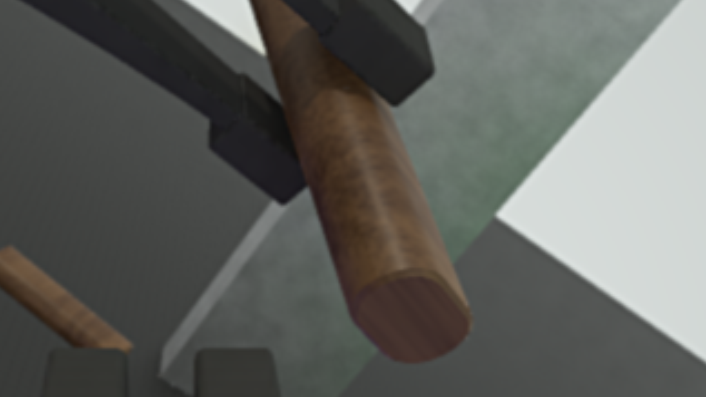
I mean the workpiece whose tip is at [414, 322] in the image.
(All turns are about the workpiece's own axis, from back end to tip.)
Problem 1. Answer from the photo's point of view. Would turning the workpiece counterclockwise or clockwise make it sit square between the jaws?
Counterclockwise
